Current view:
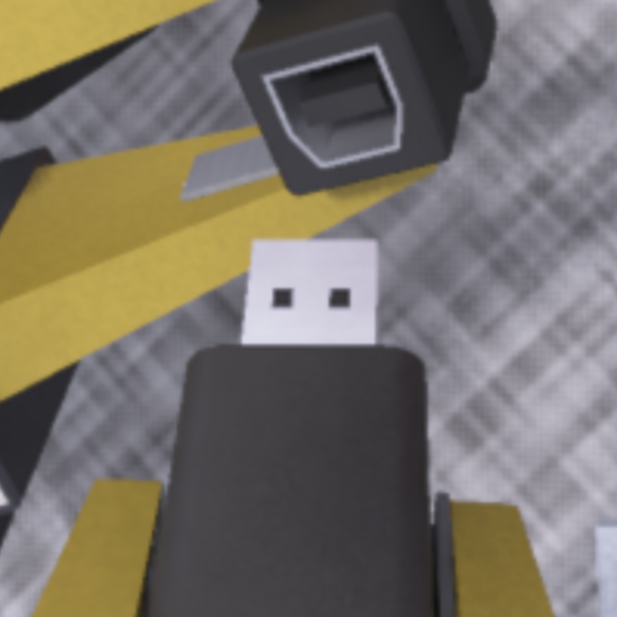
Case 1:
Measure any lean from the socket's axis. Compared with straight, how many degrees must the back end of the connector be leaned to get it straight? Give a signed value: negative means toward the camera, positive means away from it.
-4.7°
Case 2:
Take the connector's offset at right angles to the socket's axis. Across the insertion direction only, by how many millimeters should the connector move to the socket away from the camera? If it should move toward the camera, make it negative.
-3.5 mm
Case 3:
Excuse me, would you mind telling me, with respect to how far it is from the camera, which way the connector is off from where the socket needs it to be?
Too far from the camera
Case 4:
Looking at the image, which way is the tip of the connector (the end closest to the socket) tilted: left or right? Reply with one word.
left
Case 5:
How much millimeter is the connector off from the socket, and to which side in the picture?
2.4 mm to the right
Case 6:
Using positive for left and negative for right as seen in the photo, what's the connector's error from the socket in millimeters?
-2.4 mm
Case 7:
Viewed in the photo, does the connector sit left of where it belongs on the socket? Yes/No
No
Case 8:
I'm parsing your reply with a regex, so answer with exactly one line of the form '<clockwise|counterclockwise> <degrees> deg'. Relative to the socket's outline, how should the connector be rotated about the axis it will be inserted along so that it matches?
counterclockwise 20.4 deg
